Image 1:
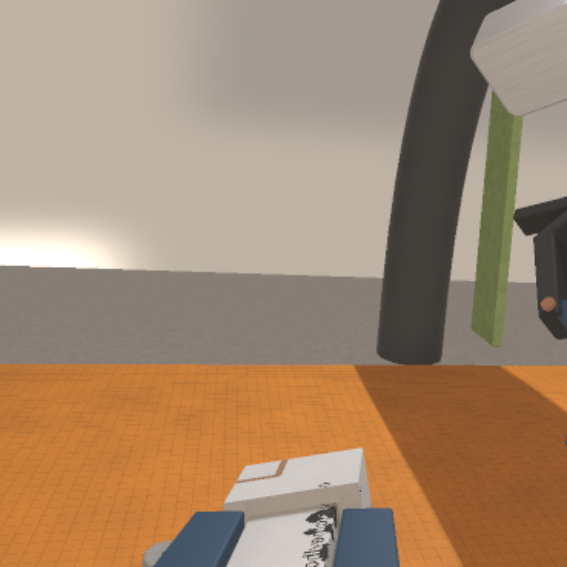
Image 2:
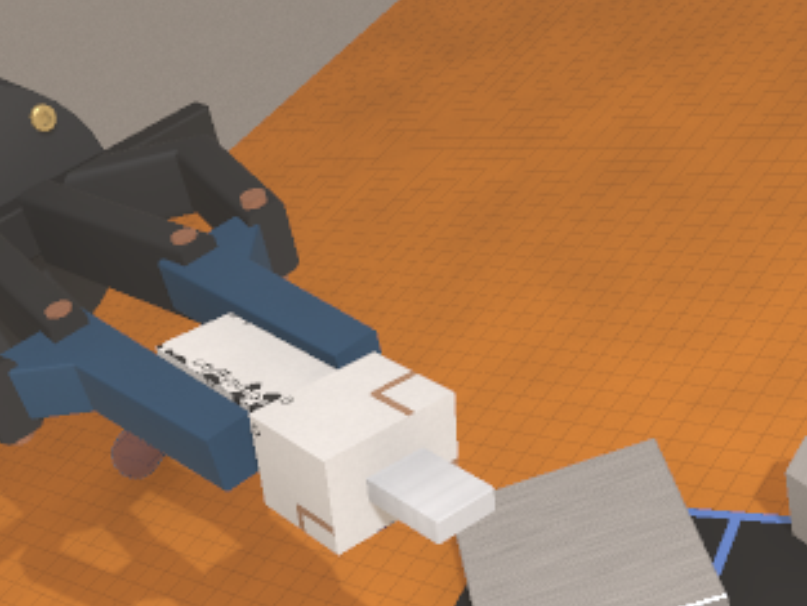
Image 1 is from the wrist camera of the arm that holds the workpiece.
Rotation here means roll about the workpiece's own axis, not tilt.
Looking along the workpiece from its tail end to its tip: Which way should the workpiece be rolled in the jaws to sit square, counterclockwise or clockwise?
clockwise
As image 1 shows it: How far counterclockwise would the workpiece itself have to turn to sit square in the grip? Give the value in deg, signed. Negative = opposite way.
-7.8
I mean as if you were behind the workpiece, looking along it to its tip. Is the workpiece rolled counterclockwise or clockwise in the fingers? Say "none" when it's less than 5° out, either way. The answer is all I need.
counterclockwise
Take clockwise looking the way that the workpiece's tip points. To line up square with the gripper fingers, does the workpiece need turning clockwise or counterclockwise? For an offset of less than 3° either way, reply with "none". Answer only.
clockwise
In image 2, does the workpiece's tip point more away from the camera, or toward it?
toward
